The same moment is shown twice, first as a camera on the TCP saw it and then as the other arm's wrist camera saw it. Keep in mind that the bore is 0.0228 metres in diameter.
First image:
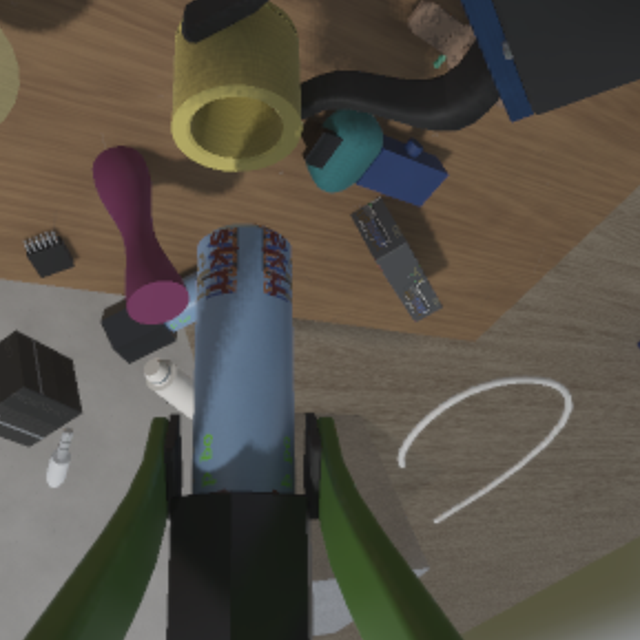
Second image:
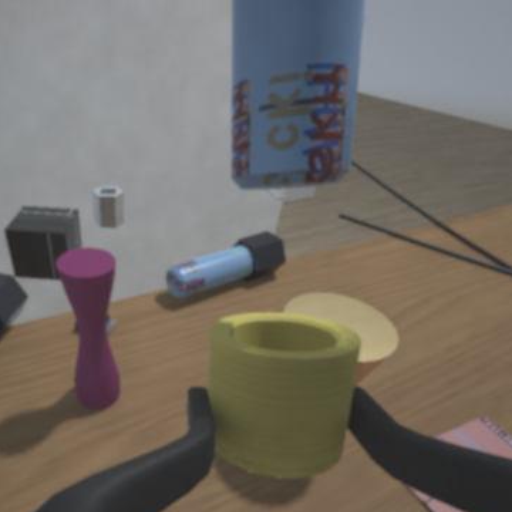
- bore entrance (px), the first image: (236, 132)
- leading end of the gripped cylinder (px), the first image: (244, 242)
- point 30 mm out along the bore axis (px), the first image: (236, 239)
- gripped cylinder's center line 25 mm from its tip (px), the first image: (244, 344)
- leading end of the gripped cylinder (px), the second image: (287, 186)
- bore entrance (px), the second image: (282, 331)
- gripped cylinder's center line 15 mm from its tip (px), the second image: (291, 99)
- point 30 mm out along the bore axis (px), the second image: (296, 187)
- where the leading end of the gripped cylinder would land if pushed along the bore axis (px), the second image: (274, 333)
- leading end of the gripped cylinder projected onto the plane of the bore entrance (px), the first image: (244, 134)

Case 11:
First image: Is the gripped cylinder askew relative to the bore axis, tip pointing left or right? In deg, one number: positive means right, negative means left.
0

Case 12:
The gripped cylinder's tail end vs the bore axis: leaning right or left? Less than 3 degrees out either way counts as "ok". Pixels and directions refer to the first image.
ok

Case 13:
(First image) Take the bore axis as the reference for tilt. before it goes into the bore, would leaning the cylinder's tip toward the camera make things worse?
yes

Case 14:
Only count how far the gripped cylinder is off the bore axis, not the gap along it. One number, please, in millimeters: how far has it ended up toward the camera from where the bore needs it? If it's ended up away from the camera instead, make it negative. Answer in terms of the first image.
-1.1 mm

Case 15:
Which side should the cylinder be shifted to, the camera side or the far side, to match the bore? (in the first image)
The camera side, 1.1 mm.
